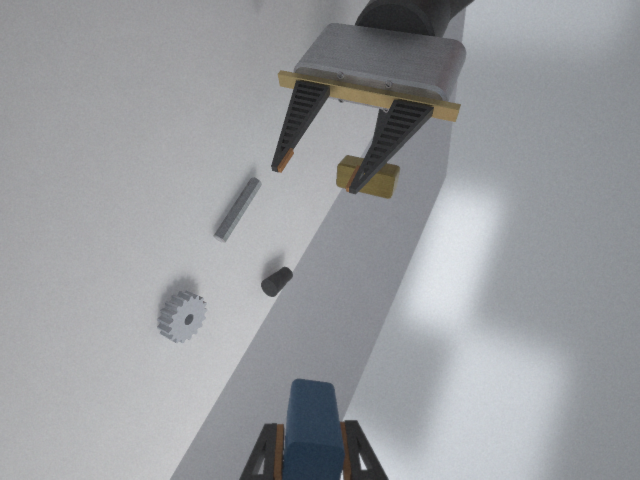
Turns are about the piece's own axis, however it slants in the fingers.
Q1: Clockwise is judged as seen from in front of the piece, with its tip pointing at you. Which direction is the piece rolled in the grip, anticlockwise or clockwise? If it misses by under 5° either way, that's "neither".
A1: Anticlockwise
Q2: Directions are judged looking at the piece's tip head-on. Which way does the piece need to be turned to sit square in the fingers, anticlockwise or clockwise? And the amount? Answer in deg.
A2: 11° clockwise
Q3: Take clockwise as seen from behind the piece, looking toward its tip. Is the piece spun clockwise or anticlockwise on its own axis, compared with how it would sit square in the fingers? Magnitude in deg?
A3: 11° clockwise
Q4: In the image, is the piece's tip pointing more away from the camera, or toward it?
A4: Away
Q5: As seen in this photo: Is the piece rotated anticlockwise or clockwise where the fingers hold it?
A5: Clockwise
